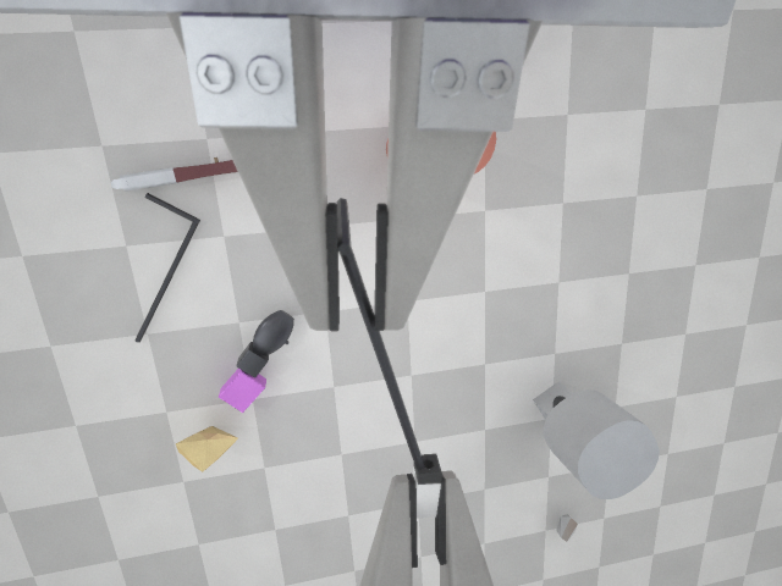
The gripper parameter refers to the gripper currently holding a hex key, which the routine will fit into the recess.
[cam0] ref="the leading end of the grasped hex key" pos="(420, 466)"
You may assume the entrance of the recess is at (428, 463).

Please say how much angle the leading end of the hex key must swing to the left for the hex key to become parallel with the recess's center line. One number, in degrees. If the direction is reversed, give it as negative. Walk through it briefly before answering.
Leading end at (420, 466)
50 mm back along its center line: (382, 355)
If it were straight, that would be at (433, 344)
The difference has a component of 48.9 px to the left
At about 3.64 px/mm, that's 48.9 / 3.64 = 13.4 mm
Its rear end leans asin(13.4 / 50) = 16° that way, so its leading end points to the right
Final answer: 16

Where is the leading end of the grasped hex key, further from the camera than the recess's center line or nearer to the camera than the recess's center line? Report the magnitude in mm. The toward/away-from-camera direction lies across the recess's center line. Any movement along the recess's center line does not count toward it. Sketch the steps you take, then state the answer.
Leading end at (420, 466), recess at (428, 463)
Gap along the axis ≈ 0.5 mm
Pushed straight in, it lands at (420, 467)
Its miss has a component of 5.1 px nearer to the camera
Scale that way ≈ 2.42 px/mm
Offset = 5.1 / 2.42 = 2.1 mm
Final answer: 2.1 mm nearer

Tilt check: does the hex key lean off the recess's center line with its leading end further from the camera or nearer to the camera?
further

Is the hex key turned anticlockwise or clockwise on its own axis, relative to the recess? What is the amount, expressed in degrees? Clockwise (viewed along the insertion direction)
Can't tell exactly from this view: probably between 30 deg clockwise and 6 deg anticlockwise. I'd look again from closer, or from another side.
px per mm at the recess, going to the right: 3.0
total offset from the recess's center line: 3.2 mm
